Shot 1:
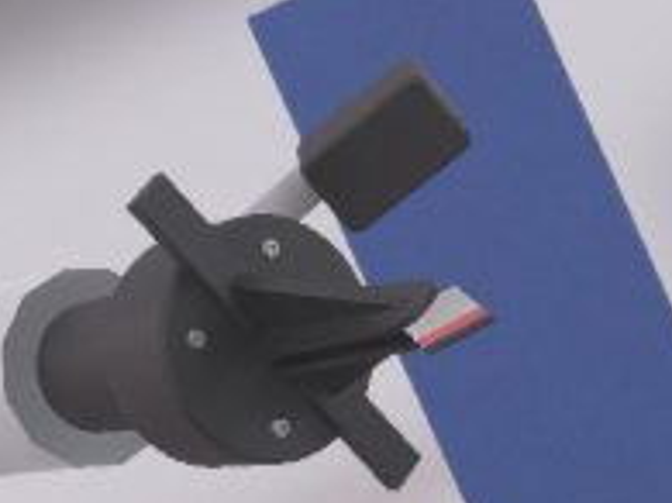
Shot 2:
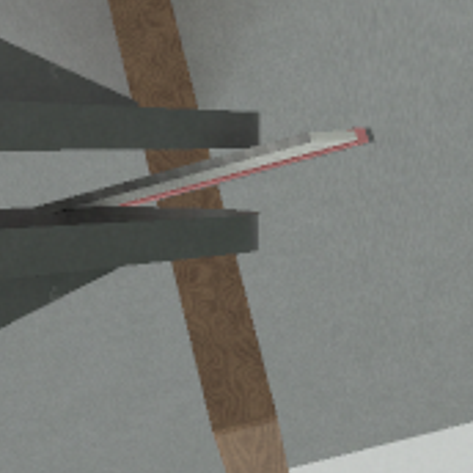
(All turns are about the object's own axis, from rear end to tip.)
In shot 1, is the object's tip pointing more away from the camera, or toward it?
Toward
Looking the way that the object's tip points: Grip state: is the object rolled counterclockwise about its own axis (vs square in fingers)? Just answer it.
Yes
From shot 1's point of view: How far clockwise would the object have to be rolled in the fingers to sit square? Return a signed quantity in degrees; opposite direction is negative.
-16
